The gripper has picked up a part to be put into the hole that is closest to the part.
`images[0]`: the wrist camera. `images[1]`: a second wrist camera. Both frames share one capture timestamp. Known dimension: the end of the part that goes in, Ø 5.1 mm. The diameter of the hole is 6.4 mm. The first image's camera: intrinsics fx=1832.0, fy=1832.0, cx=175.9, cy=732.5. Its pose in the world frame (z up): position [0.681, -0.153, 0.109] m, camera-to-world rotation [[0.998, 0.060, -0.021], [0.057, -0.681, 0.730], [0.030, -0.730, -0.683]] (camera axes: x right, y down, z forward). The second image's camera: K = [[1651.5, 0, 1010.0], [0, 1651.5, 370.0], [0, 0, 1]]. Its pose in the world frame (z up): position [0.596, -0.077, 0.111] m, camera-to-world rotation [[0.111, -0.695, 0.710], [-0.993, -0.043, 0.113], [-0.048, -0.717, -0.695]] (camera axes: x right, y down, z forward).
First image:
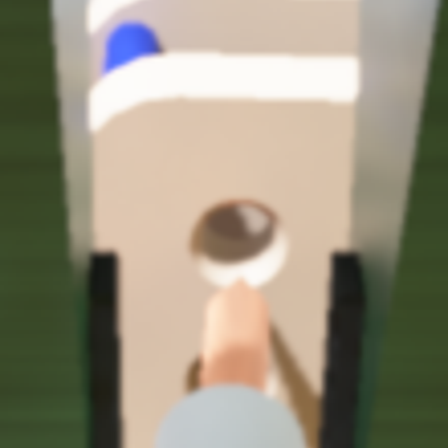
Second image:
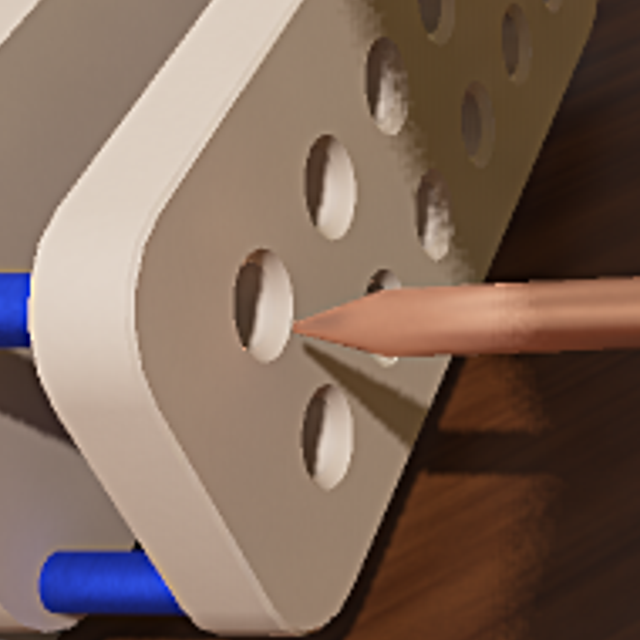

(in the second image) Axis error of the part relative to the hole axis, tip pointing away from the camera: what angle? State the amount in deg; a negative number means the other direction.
7
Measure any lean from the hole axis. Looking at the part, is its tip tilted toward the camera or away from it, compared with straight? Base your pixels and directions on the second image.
away
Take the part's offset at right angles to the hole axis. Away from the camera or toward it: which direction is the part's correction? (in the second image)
Toward the camera.
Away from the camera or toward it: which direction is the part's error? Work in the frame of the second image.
Away from the camera.
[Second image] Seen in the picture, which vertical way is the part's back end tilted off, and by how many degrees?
Up, 2°
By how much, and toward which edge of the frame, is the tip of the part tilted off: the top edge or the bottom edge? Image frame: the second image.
2° toward the bottom edge
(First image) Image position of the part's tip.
(241, 278)
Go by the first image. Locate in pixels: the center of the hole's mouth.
(238, 244)
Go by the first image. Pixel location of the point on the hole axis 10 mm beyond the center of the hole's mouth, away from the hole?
(241, 303)
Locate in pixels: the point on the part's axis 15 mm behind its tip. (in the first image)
(236, 353)
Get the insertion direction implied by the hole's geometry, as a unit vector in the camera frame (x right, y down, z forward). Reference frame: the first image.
[0.00, -0.68, 0.73]
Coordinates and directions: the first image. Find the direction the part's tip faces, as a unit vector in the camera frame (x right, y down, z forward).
[0.05, -0.60, 0.80]
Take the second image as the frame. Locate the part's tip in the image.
(295, 327)
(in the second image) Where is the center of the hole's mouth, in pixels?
(264, 305)
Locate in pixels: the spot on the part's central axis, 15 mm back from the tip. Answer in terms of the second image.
(479, 319)
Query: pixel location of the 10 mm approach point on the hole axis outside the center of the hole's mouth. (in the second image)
(396, 305)
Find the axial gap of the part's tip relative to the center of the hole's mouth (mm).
1
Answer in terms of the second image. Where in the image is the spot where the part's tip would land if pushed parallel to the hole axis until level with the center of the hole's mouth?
(278, 327)
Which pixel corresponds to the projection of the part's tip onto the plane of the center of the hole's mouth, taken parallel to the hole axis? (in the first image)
(240, 271)
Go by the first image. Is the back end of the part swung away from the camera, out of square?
No
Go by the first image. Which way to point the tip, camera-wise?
Toward the camera.
